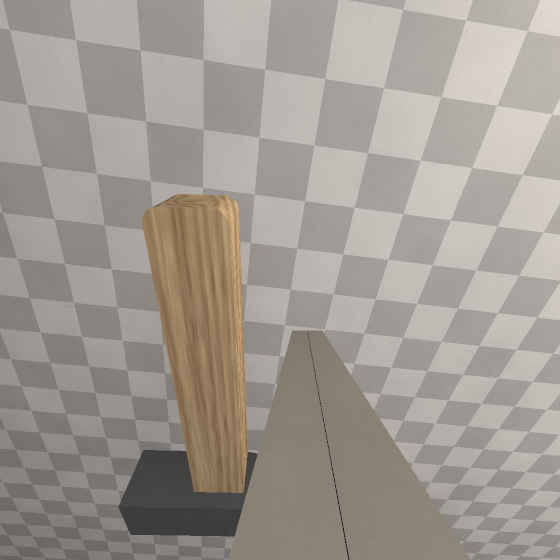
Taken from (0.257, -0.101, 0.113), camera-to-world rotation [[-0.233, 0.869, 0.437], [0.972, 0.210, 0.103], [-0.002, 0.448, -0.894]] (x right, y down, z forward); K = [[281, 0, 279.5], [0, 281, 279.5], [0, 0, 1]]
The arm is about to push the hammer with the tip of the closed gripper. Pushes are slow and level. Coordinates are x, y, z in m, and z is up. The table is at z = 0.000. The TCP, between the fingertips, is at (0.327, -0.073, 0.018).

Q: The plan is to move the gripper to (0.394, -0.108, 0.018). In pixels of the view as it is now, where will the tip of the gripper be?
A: (204, 427)

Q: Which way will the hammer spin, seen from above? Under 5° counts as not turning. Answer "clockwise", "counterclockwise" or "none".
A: counterclockwise
